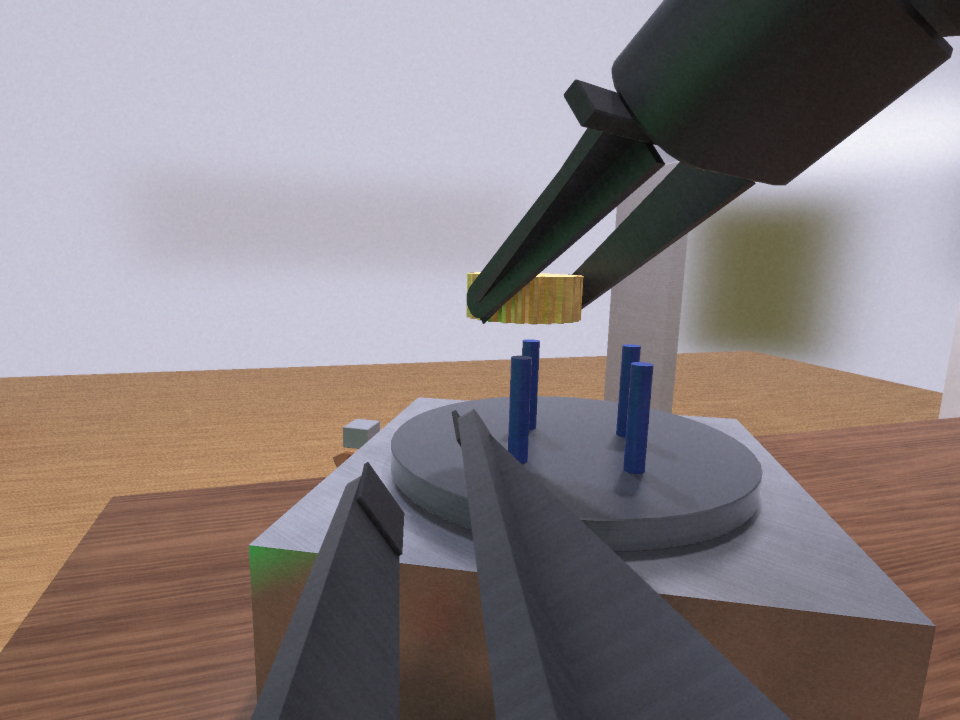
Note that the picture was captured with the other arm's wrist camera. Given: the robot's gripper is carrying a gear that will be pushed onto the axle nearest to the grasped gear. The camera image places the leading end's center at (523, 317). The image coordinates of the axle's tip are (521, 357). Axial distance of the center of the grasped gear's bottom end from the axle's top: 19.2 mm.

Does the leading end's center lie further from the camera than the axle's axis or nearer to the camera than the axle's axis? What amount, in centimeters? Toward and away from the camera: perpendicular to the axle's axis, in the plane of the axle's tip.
Hard to tell from this view: probably between 0.40 cm nearer and 0.80 cm further. I'd look again from closer, or from another side.
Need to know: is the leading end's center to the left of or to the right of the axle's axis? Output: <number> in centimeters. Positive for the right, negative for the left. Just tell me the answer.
0.00
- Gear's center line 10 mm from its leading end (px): (523, 296)
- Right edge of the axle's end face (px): (532, 357)
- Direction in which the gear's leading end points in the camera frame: [-0.02, 0.98, 0.18]
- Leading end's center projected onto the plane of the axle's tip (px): (521, 357)
